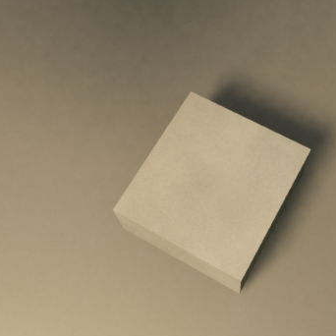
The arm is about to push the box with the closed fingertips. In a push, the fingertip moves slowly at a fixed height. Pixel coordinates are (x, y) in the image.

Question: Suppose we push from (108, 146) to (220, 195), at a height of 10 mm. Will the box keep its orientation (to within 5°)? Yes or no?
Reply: Yes
